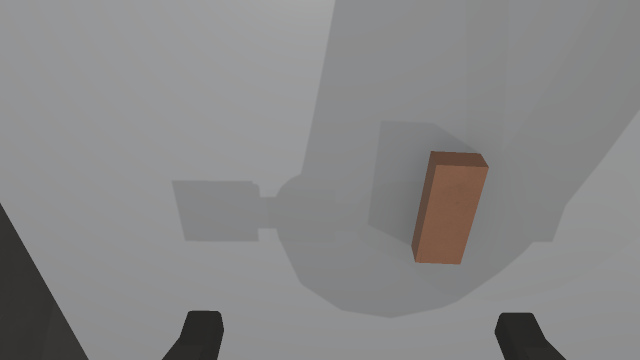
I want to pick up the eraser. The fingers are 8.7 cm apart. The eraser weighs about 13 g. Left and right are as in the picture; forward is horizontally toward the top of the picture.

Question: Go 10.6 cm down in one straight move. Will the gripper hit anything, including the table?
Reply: Yes.
